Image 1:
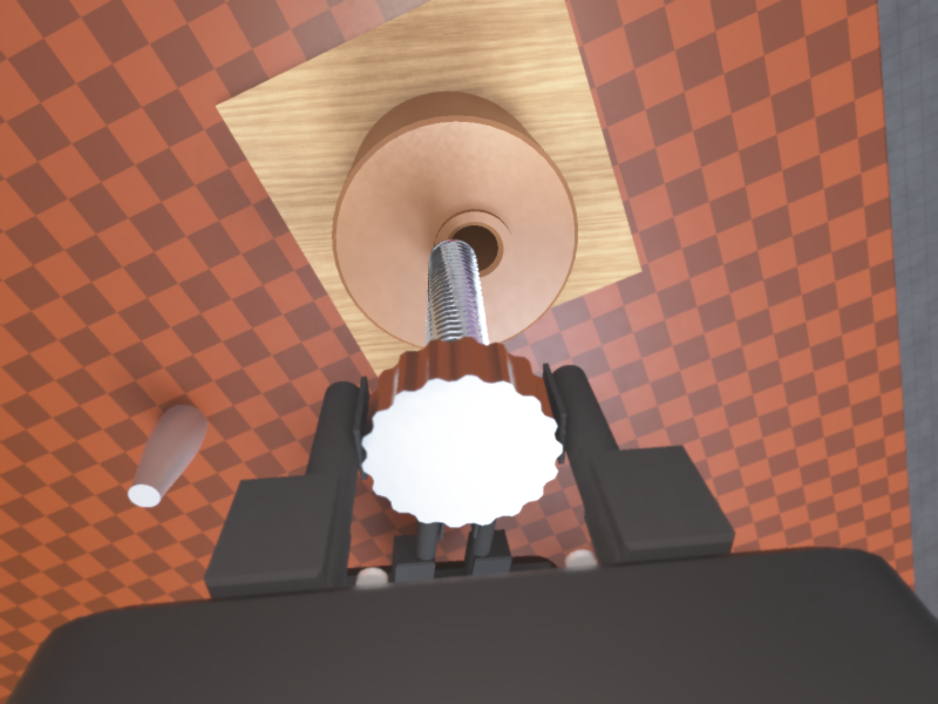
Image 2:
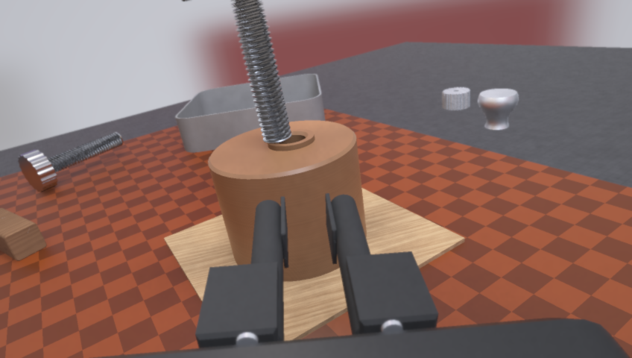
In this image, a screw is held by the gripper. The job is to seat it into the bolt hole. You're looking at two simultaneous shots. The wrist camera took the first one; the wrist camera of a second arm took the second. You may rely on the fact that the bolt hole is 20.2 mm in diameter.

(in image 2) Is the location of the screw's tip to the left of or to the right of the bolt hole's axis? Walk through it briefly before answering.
Tip at (277, 138), bolt hole at (290, 137)
Gap along the axis ≈ 2.1 mm
Pushed straight in, it lands at (278, 141)
Its miss has a component of 12.8 px left
Scale that way ≈ 1.49 px/mm
Offset = 12.8 / 1.49 = 8.6 mm
Final answer: Left

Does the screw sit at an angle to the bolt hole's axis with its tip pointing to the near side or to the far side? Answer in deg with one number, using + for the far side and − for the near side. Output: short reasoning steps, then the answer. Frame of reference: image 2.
If it were straight, the screw would be seen about 72° from end-on
It's seen about 69° from end-on
Its tail end leans 72 - 69 = 3° to the near side, so its tip points to the far side
Final answer: 3

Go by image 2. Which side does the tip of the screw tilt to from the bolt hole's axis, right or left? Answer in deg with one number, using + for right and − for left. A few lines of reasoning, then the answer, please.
Tip at (277, 138)
50 mm back along its center line: (260, 63)
If it were straight, that would be at (262, 62)
The difference has a component of 2.4 px left
At about 1.63 px/mm, that's 2.4 / 1.63 = 1.5 mm
Its tail end leans asin(1.5 / 50) = 2° that way, so its tip points right
Final answer: 2

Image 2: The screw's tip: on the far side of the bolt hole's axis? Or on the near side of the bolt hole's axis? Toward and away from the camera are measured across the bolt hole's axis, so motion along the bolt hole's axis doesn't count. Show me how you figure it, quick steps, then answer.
Image 2: tip at (277, 138), bolt hole at (290, 137)
Image 1: tip at (452, 260), bolt hole at (474, 250)
Let g be the gap along the axis, d the offset away from image 2's camera, and s the offset to the right in image 2
s ≈ -8.6 mm
In image 2 it looks 0.8 mm out along the axis: 0.95 g + 0.32 d + 0.01 s = 0.8
In image 1 it looks 1.9 mm out along the axis: 0.36 g - 0.9 d + 0.24 s = 1.9
Solving: g = 2.1 mm, d = -3.6 mm
Final answer: Near side
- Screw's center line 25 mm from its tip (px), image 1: (454, 288)
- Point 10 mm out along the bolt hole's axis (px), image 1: (476, 259)
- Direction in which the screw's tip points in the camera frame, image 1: [-0.04, -0.54, 0.84]
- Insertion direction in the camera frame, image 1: [-0.07, -0.50, 0.86]
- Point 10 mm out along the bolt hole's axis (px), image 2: (288, 123)
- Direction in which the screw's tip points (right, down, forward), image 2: [0.17, 0.87, 0.47]
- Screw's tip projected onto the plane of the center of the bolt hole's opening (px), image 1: (452, 259)

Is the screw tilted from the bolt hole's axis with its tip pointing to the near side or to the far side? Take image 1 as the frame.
Near side

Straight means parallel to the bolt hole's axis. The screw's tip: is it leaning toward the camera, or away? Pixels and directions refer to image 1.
toward
